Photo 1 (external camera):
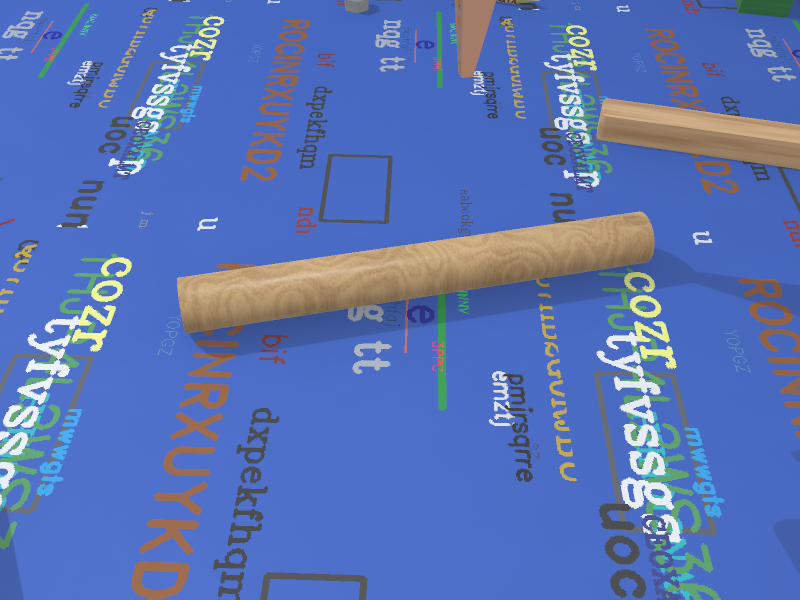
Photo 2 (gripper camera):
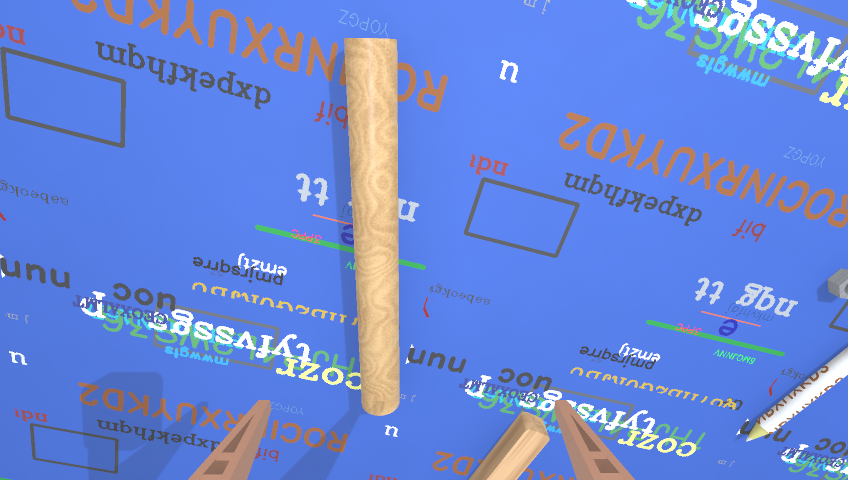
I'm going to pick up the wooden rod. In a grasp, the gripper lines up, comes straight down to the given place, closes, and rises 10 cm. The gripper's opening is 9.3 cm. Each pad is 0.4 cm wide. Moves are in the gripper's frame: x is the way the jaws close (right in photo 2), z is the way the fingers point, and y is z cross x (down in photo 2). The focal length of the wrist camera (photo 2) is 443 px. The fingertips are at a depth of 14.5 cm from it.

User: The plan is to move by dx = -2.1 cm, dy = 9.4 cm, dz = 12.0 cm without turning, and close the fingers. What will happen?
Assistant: It's held firmly, and lifts cleanly.
